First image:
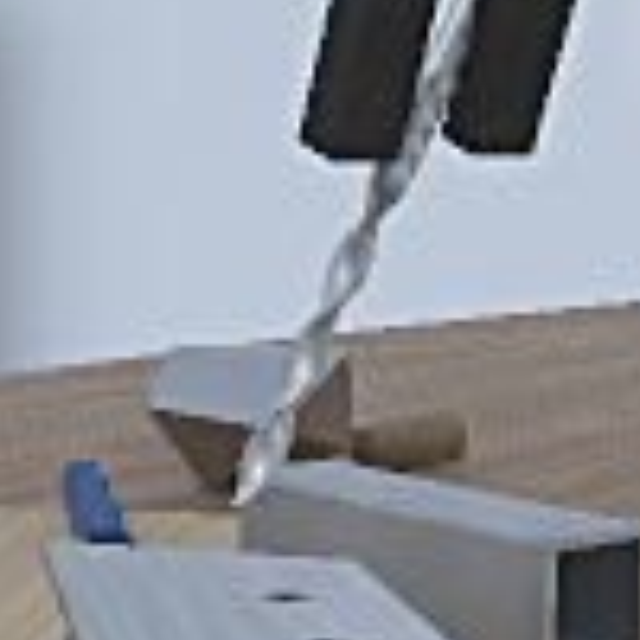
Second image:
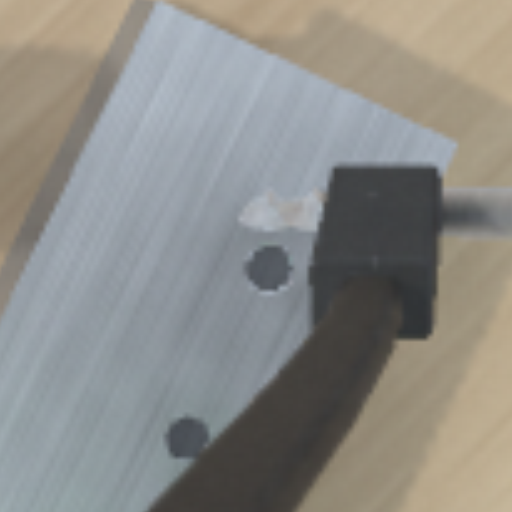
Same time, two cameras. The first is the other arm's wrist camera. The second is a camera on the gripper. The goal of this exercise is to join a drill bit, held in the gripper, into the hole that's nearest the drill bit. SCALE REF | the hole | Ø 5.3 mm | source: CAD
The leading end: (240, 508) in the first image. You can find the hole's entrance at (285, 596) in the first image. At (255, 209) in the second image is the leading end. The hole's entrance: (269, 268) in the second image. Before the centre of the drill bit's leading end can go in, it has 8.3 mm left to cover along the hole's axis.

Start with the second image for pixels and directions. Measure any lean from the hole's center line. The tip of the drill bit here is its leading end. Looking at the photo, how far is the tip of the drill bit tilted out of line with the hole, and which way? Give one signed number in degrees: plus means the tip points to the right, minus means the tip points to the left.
-23°

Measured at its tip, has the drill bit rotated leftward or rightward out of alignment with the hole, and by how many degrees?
Leftward, 23°

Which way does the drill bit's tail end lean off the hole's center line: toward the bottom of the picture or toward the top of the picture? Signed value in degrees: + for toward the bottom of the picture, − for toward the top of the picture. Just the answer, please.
-1

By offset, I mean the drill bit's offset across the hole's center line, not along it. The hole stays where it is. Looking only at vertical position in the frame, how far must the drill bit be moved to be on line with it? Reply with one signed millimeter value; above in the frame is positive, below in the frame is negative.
-7.2 mm

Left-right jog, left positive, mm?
-1.9 mm

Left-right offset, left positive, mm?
1.9 mm
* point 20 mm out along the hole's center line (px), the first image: (306, 414)
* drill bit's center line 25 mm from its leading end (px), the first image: (331, 307)
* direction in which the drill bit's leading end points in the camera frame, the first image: [-0.39, 0.91, -0.15]
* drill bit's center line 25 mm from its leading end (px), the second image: (361, 210)
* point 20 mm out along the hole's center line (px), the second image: (277, 279)
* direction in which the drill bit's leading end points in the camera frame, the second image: [-0.56, 0.01, 0.83]
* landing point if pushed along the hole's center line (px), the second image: (253, 207)
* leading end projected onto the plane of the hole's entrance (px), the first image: (233, 582)

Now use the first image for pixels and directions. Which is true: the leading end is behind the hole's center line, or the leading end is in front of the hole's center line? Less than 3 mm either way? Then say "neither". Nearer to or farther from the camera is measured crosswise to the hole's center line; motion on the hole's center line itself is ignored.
behind
